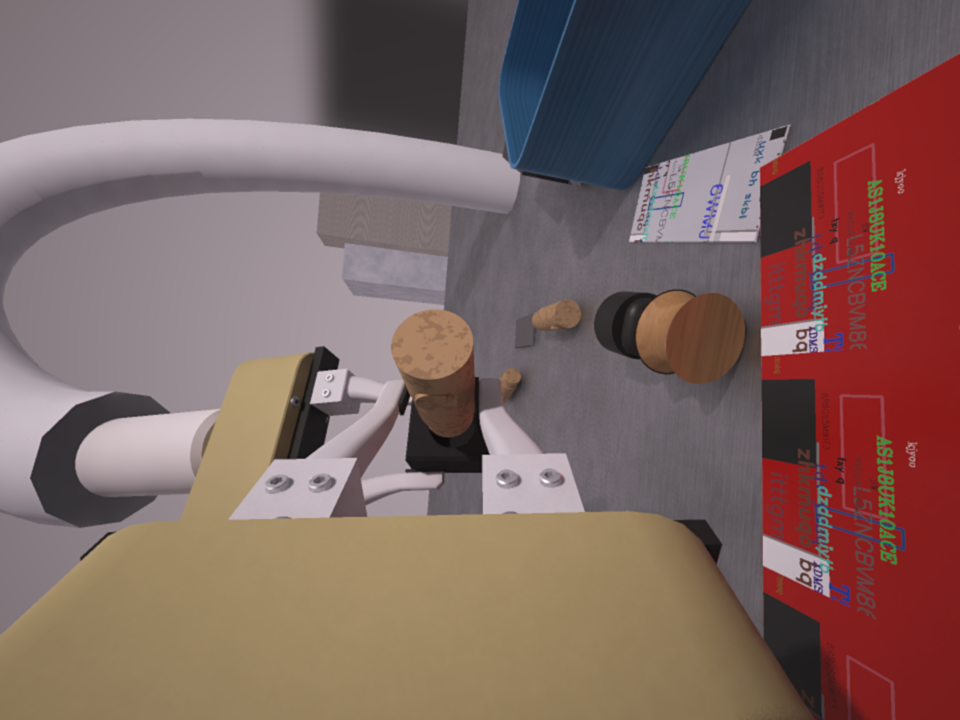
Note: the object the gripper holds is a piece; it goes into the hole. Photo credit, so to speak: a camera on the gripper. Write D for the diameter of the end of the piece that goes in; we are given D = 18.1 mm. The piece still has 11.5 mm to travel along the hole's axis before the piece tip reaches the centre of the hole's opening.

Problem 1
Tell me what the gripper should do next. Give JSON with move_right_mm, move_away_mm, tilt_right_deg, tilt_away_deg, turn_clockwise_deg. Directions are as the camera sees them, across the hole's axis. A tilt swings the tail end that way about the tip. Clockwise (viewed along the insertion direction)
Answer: {"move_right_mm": 0.1, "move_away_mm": 0.0, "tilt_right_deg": 0, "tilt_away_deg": 0, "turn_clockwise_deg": 0}
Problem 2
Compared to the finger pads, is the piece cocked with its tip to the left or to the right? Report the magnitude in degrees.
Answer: 0 degrees
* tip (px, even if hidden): (449, 414)
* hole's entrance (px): (452, 424)
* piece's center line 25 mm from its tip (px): (442, 386)
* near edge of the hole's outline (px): (457, 446)
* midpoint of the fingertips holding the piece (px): (443, 383)
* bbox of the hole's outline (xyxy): [429, 403, 475, 447]
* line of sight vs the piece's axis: 22 degrees
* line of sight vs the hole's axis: 20 degrees
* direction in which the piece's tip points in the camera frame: [0.02, 0.50, 0.87]
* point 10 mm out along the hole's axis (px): (450, 416)
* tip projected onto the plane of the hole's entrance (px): (452, 424)
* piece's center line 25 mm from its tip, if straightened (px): (442, 387)
